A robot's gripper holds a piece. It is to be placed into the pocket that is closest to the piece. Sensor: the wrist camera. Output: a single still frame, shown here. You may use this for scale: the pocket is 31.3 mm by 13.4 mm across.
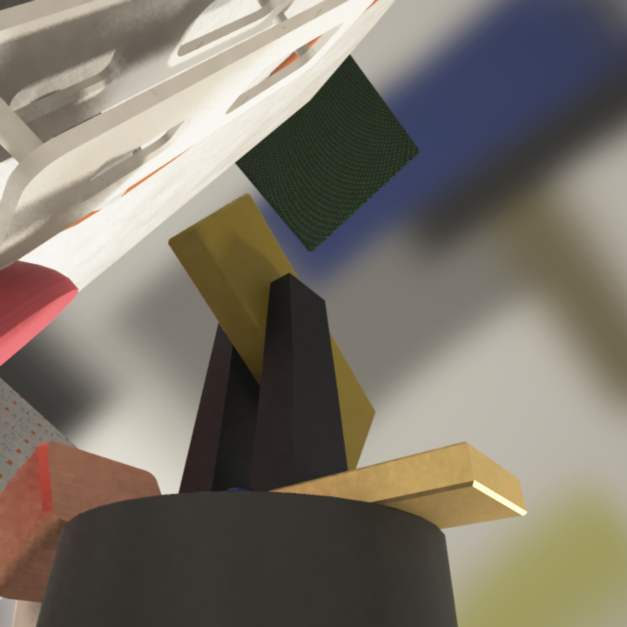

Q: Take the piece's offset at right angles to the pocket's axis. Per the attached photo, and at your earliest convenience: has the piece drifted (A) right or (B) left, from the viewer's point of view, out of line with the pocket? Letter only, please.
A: A

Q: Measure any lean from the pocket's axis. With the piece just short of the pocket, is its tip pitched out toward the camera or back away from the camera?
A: Out toward the camera

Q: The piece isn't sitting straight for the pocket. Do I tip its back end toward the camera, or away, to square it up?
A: Toward

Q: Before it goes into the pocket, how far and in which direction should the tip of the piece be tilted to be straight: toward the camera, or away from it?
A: 3° away from the camera

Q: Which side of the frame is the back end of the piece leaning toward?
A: Left

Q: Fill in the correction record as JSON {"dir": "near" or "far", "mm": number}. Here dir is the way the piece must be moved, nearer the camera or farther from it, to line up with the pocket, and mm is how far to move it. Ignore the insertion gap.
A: {"dir": "far", "mm": 5.6}

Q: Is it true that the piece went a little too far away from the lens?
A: No
